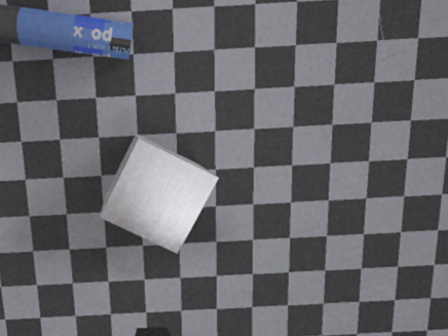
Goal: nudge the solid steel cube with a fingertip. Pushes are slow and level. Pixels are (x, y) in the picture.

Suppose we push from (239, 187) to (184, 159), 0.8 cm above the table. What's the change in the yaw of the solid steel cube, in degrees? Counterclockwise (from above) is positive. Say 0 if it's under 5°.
41

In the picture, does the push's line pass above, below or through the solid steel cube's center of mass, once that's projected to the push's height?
Above it

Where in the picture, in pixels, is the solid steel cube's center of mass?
(154, 187)

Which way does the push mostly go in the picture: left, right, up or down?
left
